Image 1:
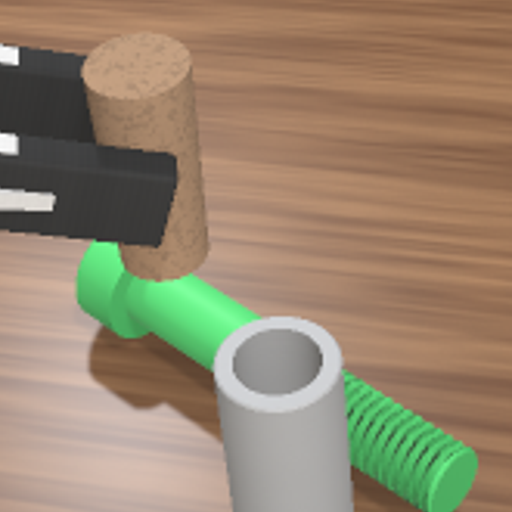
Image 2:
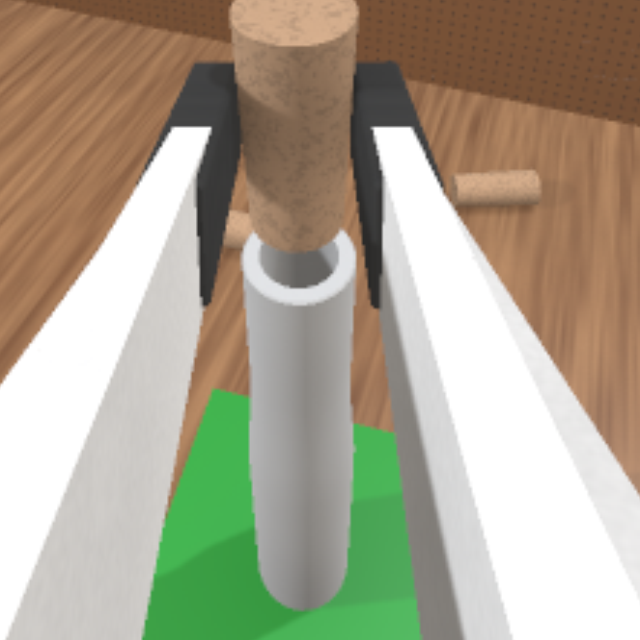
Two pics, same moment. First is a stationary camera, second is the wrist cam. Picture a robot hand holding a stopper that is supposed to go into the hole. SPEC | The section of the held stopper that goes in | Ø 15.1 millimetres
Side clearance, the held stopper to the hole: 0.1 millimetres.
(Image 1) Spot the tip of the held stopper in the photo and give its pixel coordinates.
(164,250)
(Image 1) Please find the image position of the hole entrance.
(277,361)
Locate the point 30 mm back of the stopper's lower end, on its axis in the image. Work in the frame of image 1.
(142,102)
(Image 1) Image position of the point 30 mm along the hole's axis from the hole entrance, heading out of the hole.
(263,229)
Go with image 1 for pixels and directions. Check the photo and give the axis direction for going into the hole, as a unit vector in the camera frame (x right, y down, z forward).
[0.08, 0.80, 0.59]
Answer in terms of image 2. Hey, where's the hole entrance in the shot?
(298,254)
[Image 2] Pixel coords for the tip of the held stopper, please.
(296,215)
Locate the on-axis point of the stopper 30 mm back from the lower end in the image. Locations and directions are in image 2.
(294,54)
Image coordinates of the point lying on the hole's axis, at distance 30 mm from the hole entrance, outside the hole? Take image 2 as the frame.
(297,136)
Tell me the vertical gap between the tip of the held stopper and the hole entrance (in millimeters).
28.3 mm
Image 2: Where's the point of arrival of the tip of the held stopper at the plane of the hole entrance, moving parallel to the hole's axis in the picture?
(298,328)
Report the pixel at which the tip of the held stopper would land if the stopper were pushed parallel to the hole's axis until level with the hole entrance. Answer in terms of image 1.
(183,373)
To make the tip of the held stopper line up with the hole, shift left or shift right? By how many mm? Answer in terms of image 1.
right, 16.0 mm
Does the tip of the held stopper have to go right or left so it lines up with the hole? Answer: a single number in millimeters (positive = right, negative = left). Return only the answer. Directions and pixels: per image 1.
16.0
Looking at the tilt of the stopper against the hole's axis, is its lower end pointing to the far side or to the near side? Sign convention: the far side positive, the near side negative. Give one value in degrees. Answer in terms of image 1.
0
